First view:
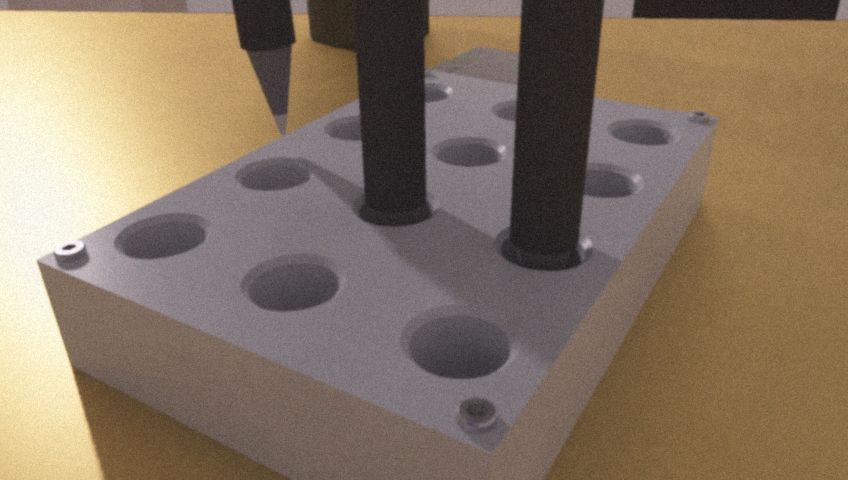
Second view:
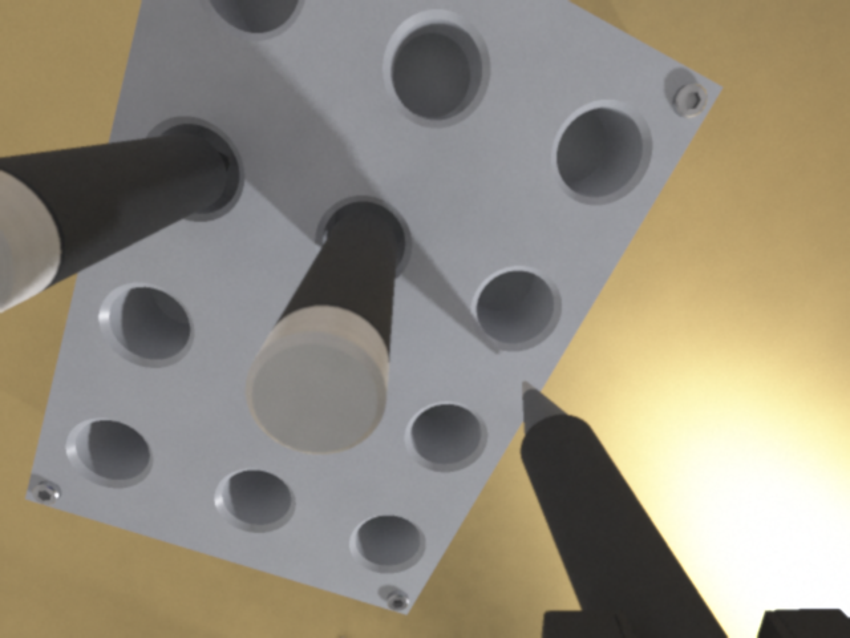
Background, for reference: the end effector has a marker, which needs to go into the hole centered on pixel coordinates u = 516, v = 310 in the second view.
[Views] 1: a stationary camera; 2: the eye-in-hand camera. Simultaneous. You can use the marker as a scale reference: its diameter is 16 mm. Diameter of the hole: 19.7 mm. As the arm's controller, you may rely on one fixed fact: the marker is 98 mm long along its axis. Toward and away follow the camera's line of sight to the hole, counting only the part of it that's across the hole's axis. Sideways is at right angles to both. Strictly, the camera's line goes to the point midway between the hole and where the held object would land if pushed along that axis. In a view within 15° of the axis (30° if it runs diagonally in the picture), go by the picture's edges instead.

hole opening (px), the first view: x=275, y=173
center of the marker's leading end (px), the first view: x=283, y=134
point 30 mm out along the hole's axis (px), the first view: x=262, y=70
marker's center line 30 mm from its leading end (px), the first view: x=267, y=35
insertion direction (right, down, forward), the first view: [0.02, 0.87, 0.49]
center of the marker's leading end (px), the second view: x=524, y=383
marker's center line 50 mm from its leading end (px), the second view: x=598, y=525
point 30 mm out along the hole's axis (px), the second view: x=544, y=363
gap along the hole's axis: 4.5 mm
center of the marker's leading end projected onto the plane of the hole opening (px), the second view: x=521, y=375
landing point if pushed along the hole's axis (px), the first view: x=285, y=148
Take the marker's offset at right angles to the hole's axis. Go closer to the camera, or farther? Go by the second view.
Closer.
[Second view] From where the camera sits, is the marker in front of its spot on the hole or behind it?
behind
